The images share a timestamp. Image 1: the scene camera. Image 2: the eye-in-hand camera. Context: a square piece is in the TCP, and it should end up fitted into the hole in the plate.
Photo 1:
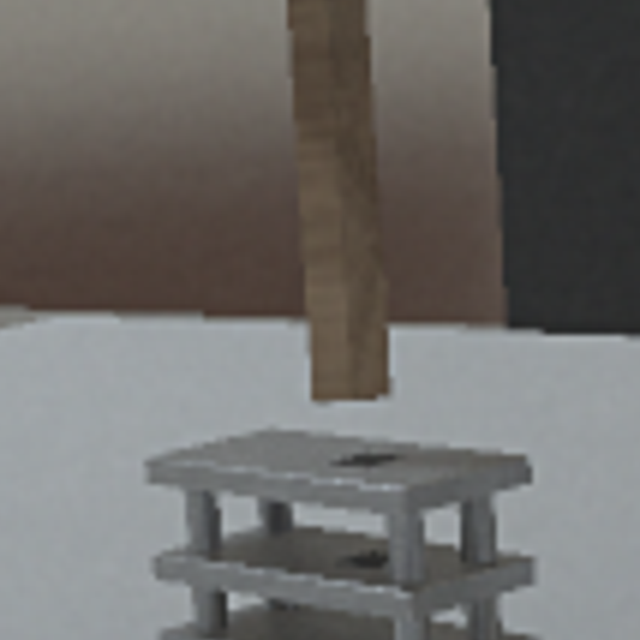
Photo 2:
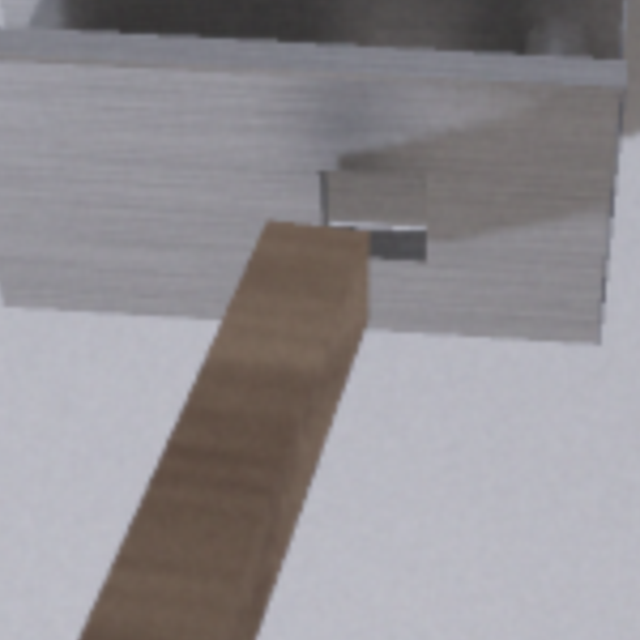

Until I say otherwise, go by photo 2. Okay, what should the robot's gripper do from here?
Swing the square piece's rear end 6° right and 4° to the far side, pivoting on its leading end. Shift the square piece 3.4 mm right and 0.5 mm to the far side. Then push it straight in.

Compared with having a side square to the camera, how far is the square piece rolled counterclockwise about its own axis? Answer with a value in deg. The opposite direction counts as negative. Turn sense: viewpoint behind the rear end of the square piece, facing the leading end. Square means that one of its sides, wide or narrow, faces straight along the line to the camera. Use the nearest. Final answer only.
20
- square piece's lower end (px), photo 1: (352, 400)
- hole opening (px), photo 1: (366, 460)
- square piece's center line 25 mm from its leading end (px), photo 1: (340, 220)
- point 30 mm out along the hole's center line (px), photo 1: (352, 245)
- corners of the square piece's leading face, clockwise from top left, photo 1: (312, 402), (352, 398), (391, 397), (352, 401)
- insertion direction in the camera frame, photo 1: [0.07, 0.97, 0.24]
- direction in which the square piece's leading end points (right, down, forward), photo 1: [0.06, 0.99, 0.11]
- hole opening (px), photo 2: (373, 216)
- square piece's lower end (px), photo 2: (319, 268)
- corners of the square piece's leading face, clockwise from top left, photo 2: (267, 218), (369, 230), (370, 315), (272, 304)
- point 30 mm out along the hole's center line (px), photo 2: (324, 487)
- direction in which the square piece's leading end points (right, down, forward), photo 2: [0.18, -0.69, 0.70]
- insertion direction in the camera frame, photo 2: [0.10, -0.76, 0.64]
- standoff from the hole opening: 8.1 mm
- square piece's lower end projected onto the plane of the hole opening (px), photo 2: (333, 202)
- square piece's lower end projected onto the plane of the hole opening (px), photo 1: (355, 457)

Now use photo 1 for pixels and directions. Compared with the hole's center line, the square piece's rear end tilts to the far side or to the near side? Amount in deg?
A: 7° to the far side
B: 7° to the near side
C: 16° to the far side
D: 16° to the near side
A
